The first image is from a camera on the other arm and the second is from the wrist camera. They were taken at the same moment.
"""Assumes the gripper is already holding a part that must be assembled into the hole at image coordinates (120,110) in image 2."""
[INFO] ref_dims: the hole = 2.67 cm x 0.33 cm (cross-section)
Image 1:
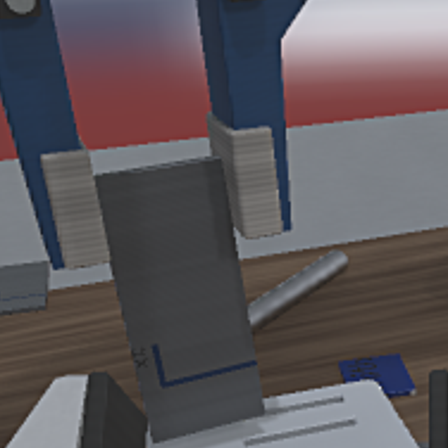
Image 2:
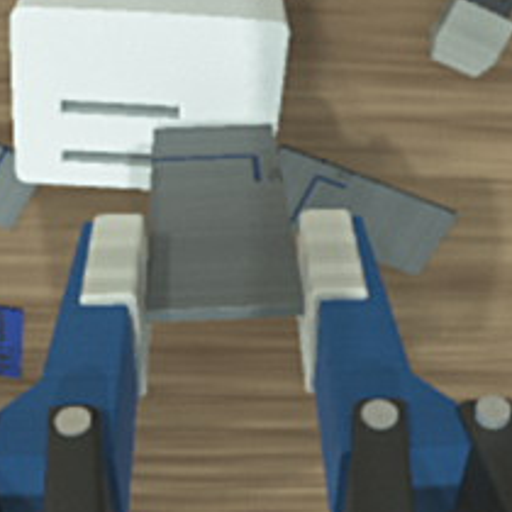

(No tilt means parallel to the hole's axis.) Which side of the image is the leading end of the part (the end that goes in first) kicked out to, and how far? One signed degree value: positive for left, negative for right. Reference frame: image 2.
2°
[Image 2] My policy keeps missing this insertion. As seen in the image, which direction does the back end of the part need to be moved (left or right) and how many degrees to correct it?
Left, 2 degrees
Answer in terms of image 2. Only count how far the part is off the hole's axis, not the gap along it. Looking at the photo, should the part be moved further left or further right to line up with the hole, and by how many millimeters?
Further left, 20.5 mm
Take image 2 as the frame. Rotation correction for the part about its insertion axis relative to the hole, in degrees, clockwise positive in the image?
+6
